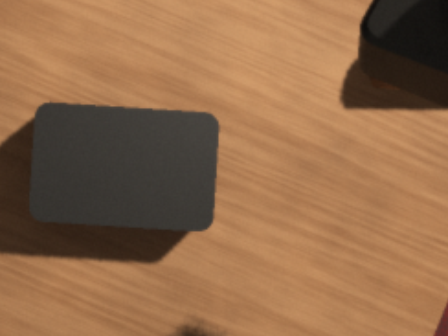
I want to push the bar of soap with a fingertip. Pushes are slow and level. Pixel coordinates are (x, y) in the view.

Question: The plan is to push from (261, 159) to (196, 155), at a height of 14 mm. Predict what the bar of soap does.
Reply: It slides along with almost no turn.
